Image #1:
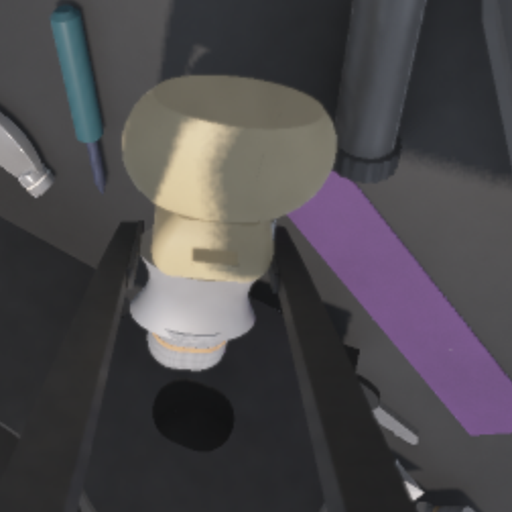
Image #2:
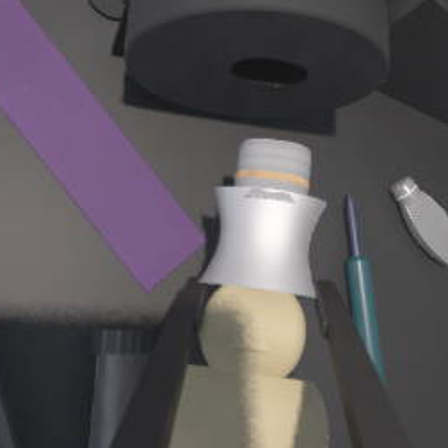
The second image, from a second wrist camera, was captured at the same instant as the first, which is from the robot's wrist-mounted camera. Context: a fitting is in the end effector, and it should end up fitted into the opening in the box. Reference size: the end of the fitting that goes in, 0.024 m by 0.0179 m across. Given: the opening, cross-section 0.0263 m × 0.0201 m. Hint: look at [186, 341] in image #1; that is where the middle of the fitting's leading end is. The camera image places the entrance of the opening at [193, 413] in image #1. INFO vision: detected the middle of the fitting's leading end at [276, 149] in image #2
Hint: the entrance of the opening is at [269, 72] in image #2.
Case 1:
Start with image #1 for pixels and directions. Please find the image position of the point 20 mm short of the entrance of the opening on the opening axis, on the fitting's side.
[194, 378]
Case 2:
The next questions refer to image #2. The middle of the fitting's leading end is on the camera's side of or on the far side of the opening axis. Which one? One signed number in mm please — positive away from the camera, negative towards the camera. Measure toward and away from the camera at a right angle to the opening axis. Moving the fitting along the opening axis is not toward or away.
10
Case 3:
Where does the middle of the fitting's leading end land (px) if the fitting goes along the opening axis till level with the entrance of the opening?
[277, 84]
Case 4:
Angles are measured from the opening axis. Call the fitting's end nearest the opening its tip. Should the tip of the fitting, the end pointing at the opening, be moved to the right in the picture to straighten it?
No
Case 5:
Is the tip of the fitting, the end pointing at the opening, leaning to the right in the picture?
Yes
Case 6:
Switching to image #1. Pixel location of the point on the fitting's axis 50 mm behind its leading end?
[208, 240]
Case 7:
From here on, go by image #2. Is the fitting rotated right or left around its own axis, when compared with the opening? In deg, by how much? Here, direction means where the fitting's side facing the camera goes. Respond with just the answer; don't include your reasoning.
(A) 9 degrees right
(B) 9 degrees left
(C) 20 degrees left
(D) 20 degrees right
C
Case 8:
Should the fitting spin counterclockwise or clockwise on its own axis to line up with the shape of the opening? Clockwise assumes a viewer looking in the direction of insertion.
clockwise
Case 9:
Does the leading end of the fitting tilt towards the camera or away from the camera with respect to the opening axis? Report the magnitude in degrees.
away, 4 degrees
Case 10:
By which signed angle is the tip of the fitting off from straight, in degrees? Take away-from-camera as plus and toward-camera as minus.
+4°
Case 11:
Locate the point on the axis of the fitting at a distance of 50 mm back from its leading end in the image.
[256, 305]
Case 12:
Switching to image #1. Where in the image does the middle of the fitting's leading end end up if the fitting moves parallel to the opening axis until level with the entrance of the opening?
[185, 383]
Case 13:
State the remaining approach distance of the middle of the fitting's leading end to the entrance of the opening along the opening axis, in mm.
23 mm
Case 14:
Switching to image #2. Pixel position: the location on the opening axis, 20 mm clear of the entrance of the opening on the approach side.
[268, 130]
